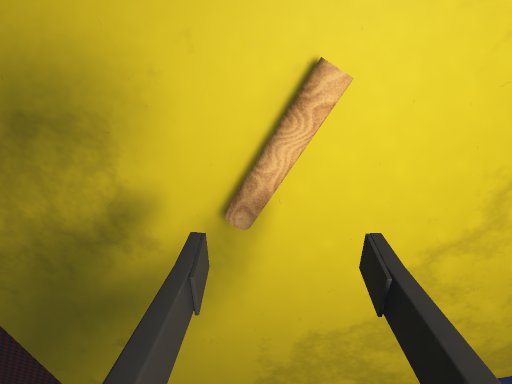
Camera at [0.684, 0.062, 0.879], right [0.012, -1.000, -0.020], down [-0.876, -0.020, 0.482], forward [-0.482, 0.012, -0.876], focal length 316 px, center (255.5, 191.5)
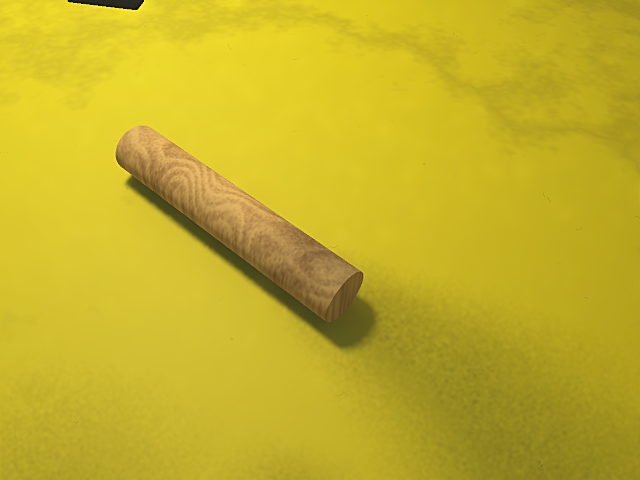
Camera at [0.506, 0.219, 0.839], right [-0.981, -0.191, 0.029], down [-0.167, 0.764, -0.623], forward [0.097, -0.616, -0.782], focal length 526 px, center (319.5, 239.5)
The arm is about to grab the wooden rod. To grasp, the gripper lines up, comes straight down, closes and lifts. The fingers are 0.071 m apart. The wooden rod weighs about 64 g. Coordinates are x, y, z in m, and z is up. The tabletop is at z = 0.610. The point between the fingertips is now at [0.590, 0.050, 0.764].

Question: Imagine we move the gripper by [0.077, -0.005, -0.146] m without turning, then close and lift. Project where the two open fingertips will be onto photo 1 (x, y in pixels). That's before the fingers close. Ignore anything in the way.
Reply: [237, 45] and [332, 44]

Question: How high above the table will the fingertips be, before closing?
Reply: 0.008 m

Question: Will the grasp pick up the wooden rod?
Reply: No.

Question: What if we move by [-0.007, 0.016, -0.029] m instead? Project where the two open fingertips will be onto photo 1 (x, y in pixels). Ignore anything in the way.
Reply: [188, 225] and [316, 225]

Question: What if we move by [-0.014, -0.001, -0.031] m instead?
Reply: [218, 235] and [344, 235]
